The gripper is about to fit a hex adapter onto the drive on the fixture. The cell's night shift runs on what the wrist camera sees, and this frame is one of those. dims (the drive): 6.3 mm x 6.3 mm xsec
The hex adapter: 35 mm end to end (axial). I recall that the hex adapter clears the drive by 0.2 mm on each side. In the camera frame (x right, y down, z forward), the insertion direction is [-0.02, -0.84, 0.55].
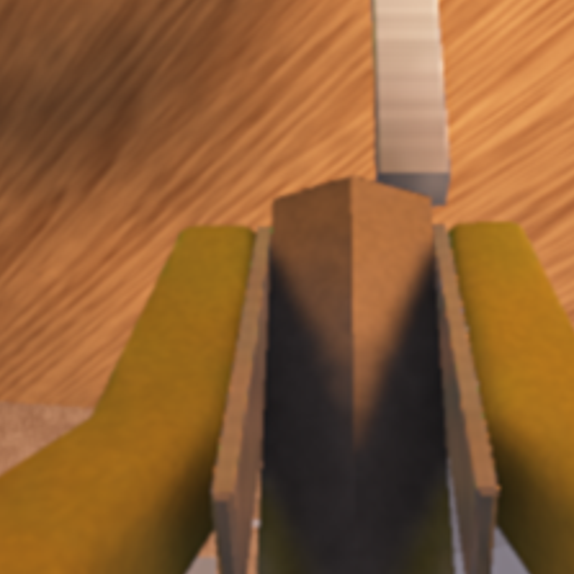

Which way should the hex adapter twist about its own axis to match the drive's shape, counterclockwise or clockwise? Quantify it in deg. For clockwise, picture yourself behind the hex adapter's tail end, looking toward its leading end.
0°
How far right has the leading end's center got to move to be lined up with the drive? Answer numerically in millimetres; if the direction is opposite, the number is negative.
5.4
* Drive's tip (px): [412, 190]
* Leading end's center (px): [352, 216]
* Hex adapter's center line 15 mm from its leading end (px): [353, 389]
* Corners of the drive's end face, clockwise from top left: [377, 172], [451, 171], [445, 206], [376, 207]
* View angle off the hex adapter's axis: 63°
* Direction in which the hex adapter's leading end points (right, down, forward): [-0.02, -0.84, 0.55]
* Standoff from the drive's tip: 2.6 mm
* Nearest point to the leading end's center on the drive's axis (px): [414, 216]
